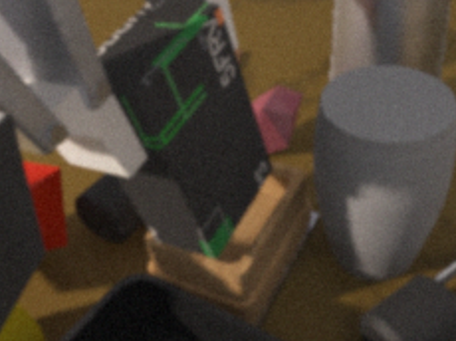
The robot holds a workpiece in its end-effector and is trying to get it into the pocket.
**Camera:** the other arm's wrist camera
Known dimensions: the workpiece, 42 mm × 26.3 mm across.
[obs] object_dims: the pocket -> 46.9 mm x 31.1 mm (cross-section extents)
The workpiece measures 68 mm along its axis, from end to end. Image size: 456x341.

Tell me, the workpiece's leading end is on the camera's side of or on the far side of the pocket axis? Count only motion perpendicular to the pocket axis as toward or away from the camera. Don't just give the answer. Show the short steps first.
Leading end at (216, 204), pocket at (229, 203)
Gap along the axis ≈ 8.9 mm
Pushed straight in, it lands at (219, 221)
Its miss has a component of 15.9 px towards the camera
Scale that way ≈ 1.95 px/mm
Offset = 15.9 / 1.95 = 8.2 mm
Final answer: camera's side
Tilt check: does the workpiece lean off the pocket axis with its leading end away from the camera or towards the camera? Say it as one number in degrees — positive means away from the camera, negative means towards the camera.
1
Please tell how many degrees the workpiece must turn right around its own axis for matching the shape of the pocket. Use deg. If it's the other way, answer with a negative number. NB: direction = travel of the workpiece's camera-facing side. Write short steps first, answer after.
Across its leading end, its midline runs from (186, 249) to (243, 163)
Matched to the pocket, that would run from (187, 249) to (241, 163)
So it's rolled about 2° left
Final answer: 2
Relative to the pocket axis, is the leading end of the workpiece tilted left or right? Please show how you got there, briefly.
Leading end at (216, 204)
50 mm back along its center line: (166, 92)
If it were straight, that would be at (197, 84)
The difference has a component of 31.7 px left
At about 3.45 px/mm, that's 31.7 / 3.45 = 9.2 mm
Its tail end leans asin(9.2 / 50) = 11° that way, so its leading end points right
Final answer: right
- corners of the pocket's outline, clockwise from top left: (223, 155), (292, 175), (236, 262), (159, 235)
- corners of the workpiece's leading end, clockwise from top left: (215, 158), (272, 169), (217, 258), (156, 240)
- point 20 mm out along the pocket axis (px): (223, 163)
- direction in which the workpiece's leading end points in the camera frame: [0.22, 0.71, 0.67]
